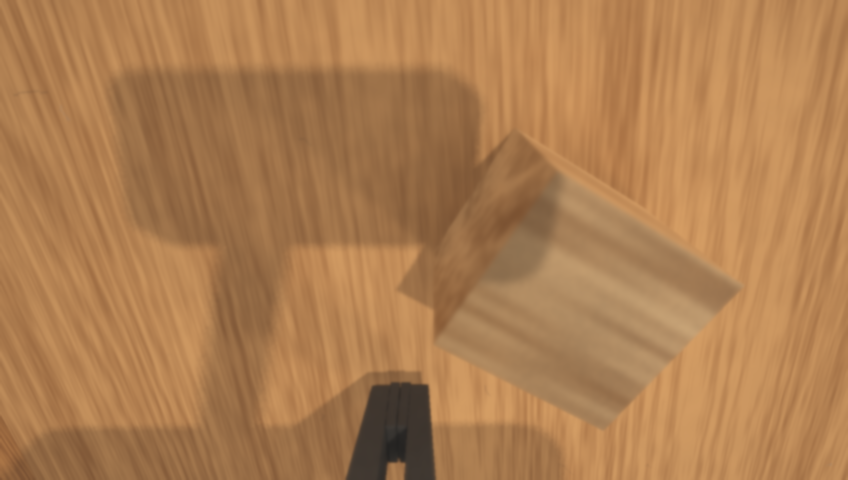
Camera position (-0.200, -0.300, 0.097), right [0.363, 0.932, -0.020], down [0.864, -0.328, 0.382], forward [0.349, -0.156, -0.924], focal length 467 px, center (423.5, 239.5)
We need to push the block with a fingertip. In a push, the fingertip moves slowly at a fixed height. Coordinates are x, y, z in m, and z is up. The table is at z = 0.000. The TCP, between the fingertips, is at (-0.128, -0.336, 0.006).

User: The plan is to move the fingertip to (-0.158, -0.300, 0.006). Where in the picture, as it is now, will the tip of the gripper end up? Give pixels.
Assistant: (504, 247)

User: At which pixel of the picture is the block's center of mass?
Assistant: (555, 265)

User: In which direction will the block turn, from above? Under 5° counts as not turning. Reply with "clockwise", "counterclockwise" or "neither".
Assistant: clockwise
